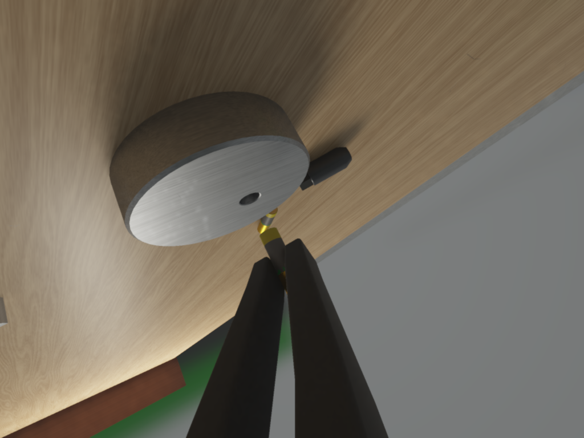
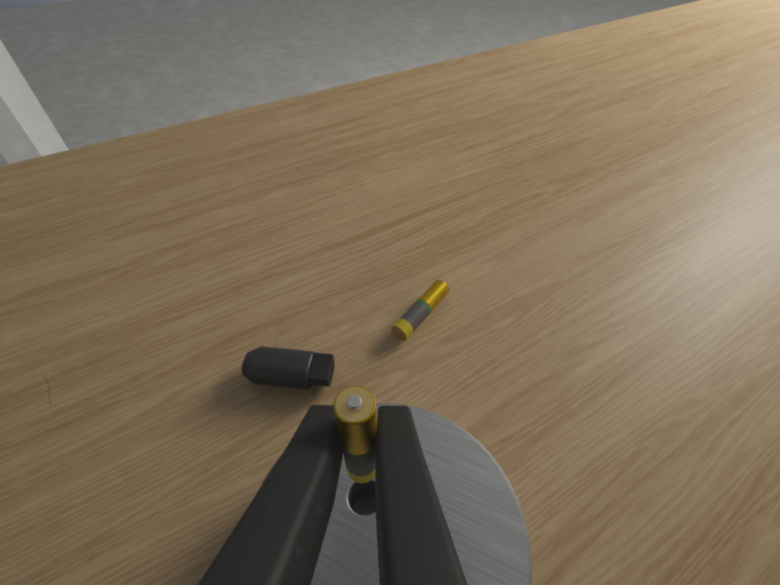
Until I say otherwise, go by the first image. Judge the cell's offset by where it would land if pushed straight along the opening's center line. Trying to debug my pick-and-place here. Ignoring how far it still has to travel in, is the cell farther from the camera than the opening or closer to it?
Farther
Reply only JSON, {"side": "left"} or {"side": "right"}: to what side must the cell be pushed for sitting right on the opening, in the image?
{"side": "left"}
